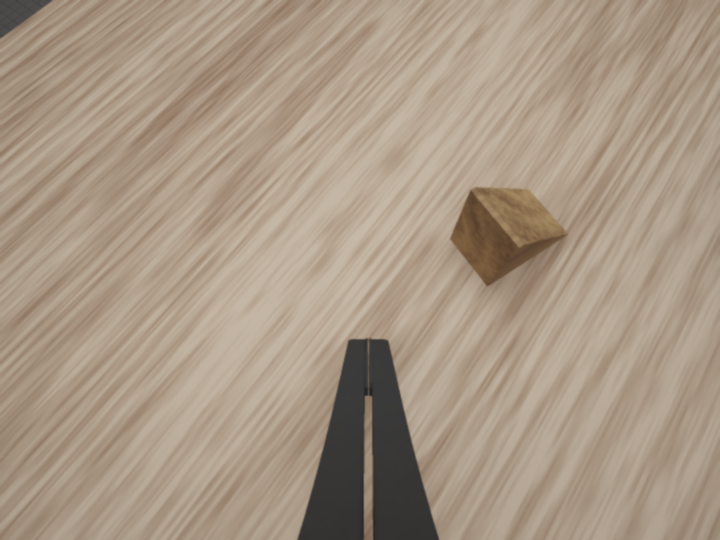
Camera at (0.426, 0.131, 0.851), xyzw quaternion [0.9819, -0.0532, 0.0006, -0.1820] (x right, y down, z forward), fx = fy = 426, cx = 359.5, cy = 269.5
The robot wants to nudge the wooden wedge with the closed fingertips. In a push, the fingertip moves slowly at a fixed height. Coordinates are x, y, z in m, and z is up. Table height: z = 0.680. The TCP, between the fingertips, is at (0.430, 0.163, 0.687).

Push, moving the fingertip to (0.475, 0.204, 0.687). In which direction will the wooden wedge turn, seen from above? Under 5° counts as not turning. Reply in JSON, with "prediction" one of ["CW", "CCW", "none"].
{"prediction": "CW"}

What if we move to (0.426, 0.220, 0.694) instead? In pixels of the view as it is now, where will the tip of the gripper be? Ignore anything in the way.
(344, 206)
